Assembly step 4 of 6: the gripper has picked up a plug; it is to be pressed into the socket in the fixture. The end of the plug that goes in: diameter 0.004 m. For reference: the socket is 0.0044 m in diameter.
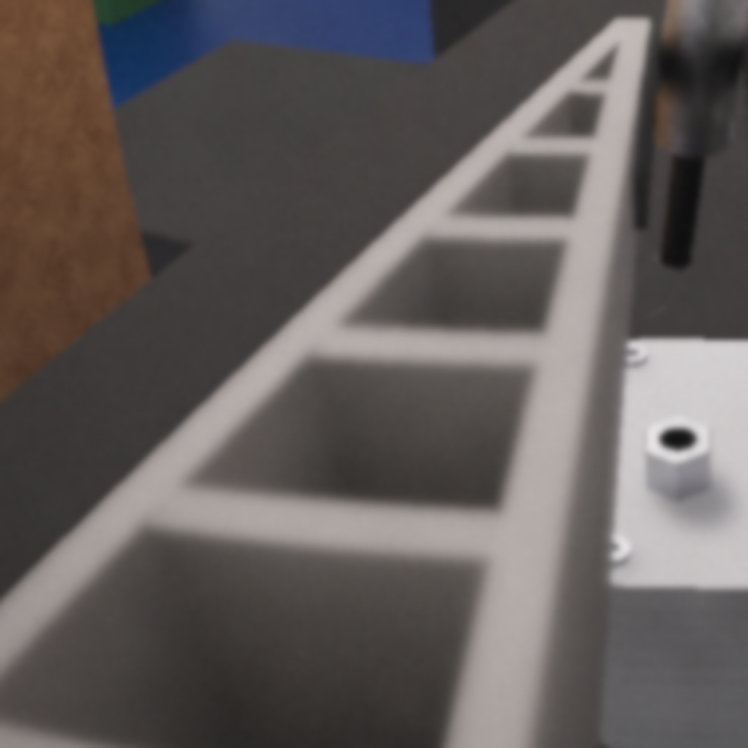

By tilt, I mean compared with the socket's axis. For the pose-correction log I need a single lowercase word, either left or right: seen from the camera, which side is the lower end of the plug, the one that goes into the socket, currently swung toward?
left
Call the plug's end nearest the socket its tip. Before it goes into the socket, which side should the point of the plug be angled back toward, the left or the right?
It should be angled back toward the right.
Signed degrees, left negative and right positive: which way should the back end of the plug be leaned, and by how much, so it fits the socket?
-7°
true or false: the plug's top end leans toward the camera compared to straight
true
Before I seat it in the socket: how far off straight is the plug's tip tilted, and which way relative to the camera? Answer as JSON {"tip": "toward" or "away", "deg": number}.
{"tip": "away", "deg": 2}
